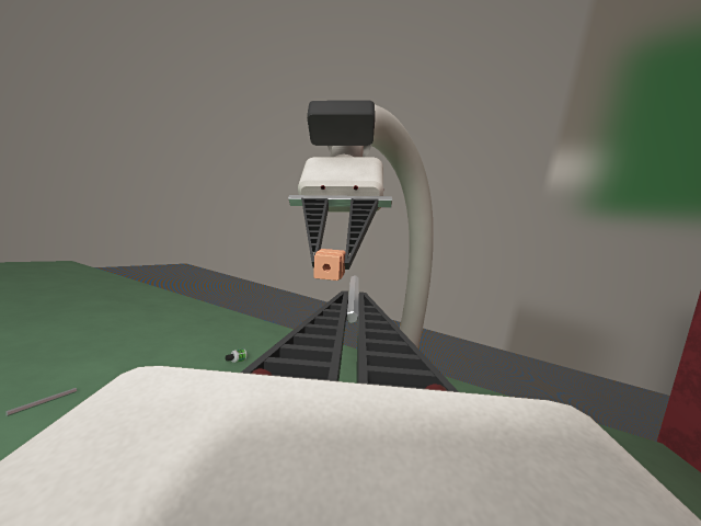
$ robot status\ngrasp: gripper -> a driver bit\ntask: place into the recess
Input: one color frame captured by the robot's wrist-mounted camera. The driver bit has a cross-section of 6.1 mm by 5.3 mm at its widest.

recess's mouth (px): (326, 267)
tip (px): (354, 279)
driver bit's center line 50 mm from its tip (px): (352, 308)
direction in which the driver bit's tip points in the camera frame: [0.05, -0.19, 0.98]
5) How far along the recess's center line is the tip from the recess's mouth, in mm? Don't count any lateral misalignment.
Unclear at this size: roughly 22 to 44 mm. A closer look would help.
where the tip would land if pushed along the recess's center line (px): (358, 269)
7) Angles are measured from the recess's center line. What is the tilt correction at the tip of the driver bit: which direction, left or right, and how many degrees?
Right, 5.1°
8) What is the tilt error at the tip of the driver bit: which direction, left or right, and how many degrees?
Left, 5.1°
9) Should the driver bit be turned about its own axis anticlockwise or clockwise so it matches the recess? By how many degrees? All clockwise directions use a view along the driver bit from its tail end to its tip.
Can't tell exactly from this view: probably between 28.0° clockwise and 6.0° anticlockwise. I'd look again from closer, or from another side.
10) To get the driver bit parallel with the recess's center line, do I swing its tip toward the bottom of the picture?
yes
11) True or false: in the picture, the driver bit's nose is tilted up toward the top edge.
True
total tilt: 5.3°
